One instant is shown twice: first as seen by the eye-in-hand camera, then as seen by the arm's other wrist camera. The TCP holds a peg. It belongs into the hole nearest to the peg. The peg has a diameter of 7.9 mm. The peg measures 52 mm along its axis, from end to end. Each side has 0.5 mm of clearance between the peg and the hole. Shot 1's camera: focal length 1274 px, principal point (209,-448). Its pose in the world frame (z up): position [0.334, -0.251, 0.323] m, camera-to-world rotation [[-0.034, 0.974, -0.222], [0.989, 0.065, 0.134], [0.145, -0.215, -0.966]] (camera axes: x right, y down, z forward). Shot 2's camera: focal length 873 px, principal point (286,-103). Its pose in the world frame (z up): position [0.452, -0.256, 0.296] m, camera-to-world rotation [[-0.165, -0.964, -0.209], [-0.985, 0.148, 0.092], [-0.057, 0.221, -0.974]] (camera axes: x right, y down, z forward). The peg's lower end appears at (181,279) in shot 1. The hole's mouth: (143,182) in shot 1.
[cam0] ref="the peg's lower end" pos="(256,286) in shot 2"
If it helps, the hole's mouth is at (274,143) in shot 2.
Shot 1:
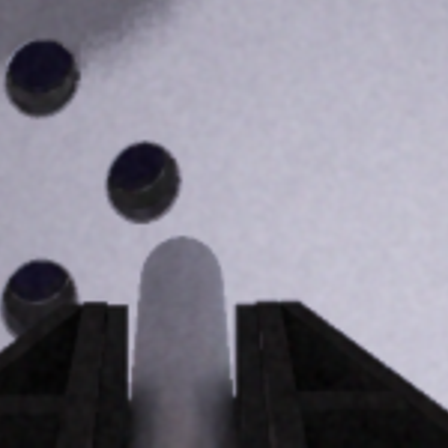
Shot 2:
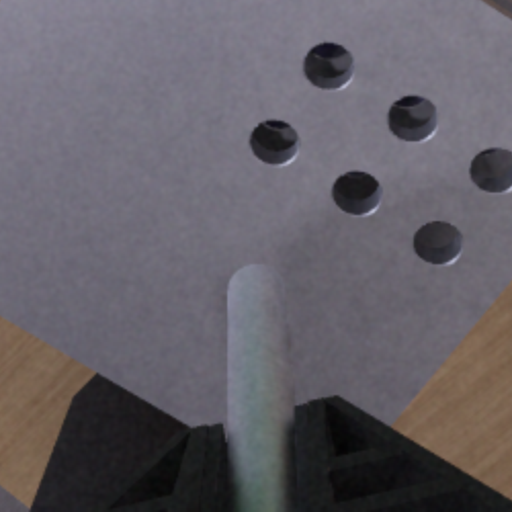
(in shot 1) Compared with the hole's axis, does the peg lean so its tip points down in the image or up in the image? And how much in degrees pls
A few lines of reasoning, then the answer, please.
Tip at (181,279)
30 mm back along its center line: (181,424)
If it were straight, that would be at (232,417)
The difference has a component of 5.1 px down in the image
At about 15.44 px/mm, that's 5.1 / 15.44 = 0.3 mm
Its rear end leans asin(0.3 / 30) = 1° that way, so its tip points up in the image
Final answer: up, 1°
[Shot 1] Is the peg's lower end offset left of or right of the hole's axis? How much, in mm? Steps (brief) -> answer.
Tip at (181,279), hole at (143,182)
Gap along the axis ≈ 38.9 mm
Pushed straight in, it lands at (142,174)
Its miss has a component of 0.5 px left
Scale that way ≈ 7.97 px/mm
Offset = 0.5 / 7.97 = 0.1 mm
Final answer: left, 0.1 mm
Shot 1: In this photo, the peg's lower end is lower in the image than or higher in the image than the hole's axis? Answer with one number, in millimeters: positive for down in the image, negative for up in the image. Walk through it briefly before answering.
Tip at (181,279), hole at (143,182)
Gap along the axis ≈ 38.9 mm
Pushed straight in, it lands at (142,174)
Its miss has a component of 7.4 px up in the image
Scale that way ≈ 8.66 px/mm
Offset = 7.4 / 8.66 = 0.9 mm
Final answer: -0.9
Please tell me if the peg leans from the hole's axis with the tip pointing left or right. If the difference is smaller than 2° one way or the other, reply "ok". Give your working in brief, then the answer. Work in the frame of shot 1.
Tip at (181,279)
30 mm back along its center line: (181,424)
If it were straight, that would be at (232,417)
The difference has a component of 50.9 px left
At about 13.62 px/mm, that's 50.9 / 13.62 = 3.7 mm
Its rear end leans asin(3.7 / 30) = 7° that way, so its tip points right
Final answer: right
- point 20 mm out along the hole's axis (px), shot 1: (160,230)
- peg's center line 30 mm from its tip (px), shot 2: (264,463)
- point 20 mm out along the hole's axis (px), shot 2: (265,205)
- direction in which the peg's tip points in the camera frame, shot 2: [-0.06, -0.19, 0.98]
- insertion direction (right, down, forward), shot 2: [0.06, -0.22, 0.97]
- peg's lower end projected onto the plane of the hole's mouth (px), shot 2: (275,147)
